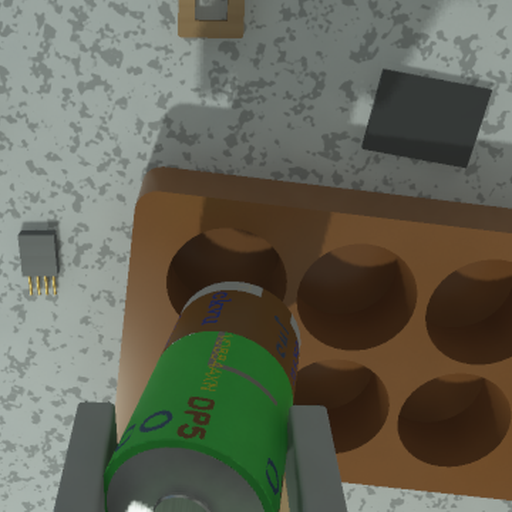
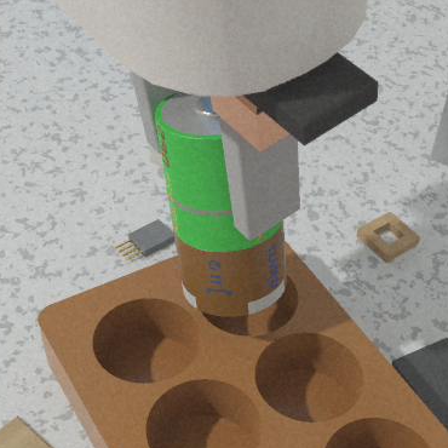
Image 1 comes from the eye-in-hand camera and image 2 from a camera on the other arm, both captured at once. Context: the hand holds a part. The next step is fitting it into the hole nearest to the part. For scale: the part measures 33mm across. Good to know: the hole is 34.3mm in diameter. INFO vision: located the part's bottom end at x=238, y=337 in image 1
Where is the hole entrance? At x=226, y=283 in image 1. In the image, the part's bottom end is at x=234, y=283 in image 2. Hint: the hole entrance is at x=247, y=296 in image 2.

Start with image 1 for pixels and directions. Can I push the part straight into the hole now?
Not yet. Tilt the part's rear end 12° to the right, pivoting on its tip. Shift the part 2.2 mm to the left and 8.4 mm nearer to the camera. Then guide it straight in.

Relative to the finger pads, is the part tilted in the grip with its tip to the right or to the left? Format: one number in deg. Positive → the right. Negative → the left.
12
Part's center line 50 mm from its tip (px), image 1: x=198, y=472
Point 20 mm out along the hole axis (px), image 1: x=228, y=320
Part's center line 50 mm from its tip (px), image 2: x=219, y=143
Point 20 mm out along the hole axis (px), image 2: x=250, y=255
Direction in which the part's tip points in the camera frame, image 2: [0.05, 0.76, 0.65]
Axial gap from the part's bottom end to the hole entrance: 14.5 mm
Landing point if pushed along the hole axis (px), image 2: x=233, y=312
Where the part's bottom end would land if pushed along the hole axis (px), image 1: x=236, y=309

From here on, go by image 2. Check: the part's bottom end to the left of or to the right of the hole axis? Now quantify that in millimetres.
Left, 4.4 mm

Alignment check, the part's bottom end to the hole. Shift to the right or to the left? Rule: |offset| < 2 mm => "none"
Right
